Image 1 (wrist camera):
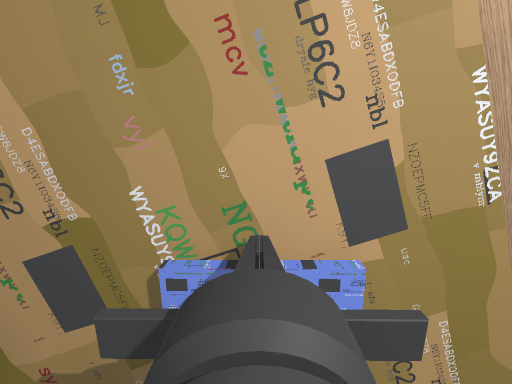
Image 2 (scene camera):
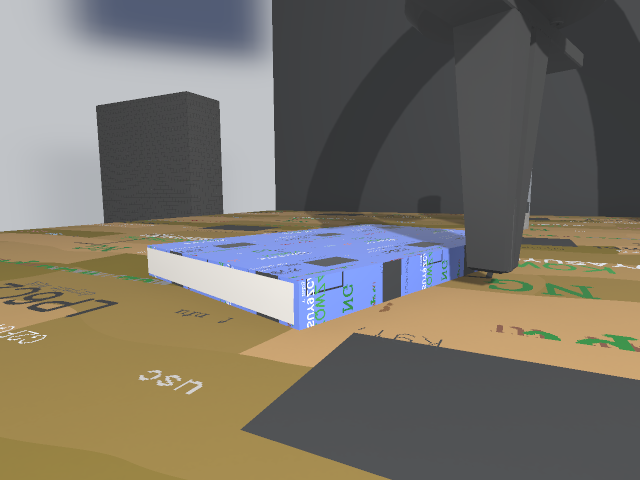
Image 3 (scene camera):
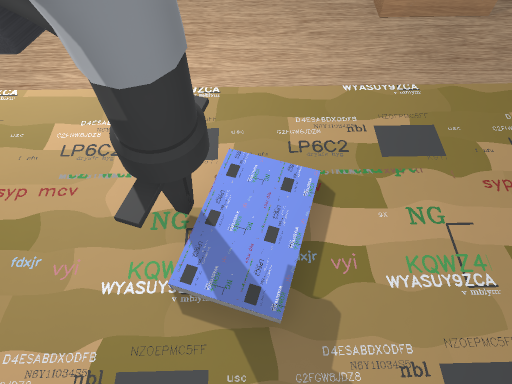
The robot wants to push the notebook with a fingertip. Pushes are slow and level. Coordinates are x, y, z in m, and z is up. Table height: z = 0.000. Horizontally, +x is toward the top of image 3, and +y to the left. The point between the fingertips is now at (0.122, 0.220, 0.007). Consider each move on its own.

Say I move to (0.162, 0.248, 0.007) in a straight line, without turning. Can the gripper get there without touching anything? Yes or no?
Yes

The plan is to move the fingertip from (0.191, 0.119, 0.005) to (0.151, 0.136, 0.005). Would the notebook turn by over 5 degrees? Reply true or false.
false

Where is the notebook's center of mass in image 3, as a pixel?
(251, 225)
